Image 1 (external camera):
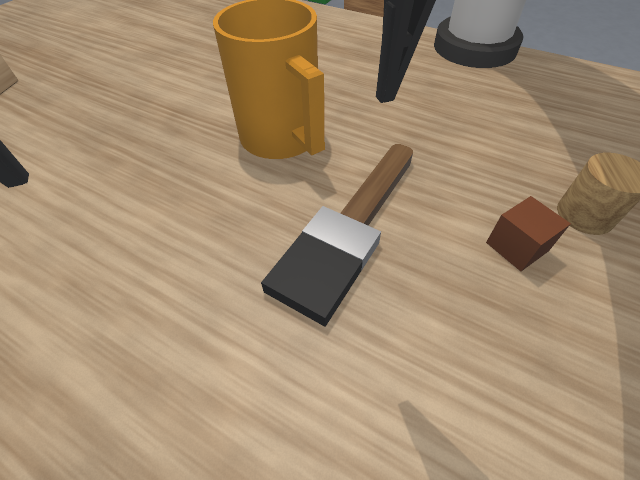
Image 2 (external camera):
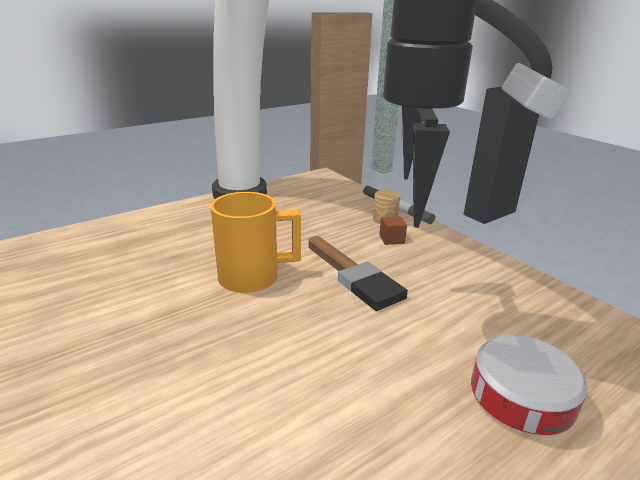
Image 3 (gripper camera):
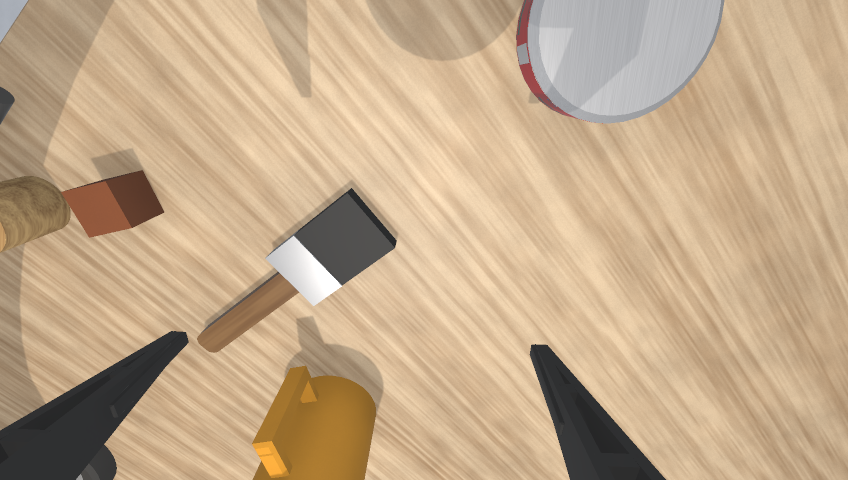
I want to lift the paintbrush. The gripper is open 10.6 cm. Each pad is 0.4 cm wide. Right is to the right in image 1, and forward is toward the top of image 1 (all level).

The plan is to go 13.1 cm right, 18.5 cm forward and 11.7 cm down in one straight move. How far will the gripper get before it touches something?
All the way
